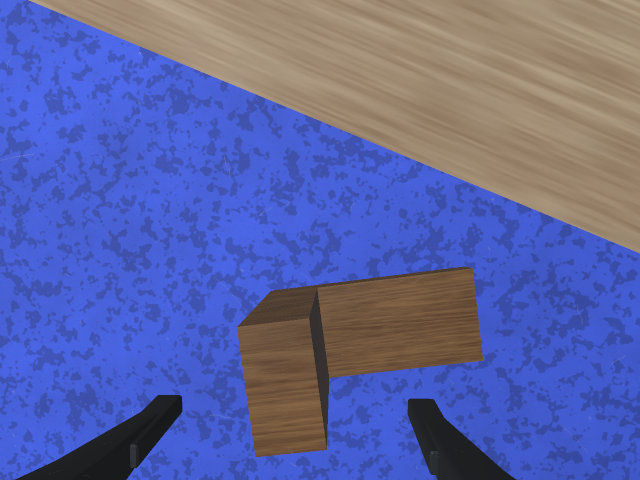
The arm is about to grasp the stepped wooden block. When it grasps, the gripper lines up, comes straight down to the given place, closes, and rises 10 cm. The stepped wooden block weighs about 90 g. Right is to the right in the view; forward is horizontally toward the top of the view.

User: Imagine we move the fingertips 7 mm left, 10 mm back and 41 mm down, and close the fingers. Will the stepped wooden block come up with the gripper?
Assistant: Yes.

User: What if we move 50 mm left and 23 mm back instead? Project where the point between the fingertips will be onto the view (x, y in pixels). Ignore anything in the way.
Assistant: (169, 457)

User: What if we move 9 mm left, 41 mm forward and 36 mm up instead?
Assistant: (245, 330)

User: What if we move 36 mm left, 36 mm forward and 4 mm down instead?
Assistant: (205, 311)

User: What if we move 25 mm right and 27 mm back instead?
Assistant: (358, 474)

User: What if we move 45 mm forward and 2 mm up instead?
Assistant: (292, 293)

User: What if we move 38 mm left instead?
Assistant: (198, 403)

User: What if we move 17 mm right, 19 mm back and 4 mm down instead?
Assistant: (337, 446)

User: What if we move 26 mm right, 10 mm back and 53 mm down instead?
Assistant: (352, 373)
